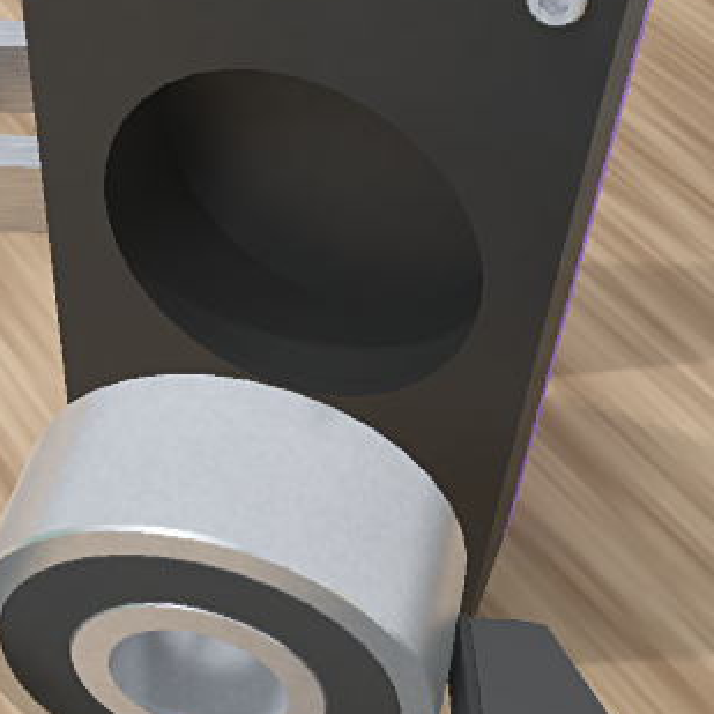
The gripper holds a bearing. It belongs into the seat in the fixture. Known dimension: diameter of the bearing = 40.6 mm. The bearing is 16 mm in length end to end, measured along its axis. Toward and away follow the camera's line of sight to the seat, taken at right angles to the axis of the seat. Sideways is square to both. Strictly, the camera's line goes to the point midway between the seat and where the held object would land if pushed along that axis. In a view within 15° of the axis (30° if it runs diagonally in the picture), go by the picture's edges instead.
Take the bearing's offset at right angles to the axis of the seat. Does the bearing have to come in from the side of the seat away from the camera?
Yes

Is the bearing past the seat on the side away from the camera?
Yes

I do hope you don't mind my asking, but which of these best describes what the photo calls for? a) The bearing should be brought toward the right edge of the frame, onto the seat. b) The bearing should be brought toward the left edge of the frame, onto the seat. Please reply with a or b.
b

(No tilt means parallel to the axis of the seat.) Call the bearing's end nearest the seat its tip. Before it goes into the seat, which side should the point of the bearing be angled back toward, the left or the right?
It should be angled back toward the right.

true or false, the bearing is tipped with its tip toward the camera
false
